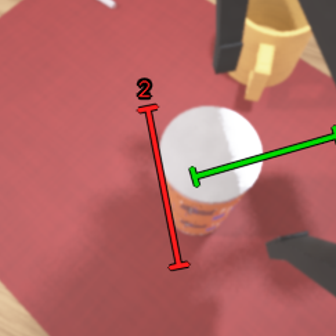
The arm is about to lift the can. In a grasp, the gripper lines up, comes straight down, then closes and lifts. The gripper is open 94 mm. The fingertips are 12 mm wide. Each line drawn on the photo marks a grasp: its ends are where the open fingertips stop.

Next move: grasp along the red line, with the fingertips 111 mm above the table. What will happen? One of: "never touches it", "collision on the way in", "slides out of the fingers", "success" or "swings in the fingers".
slides out of the fingers
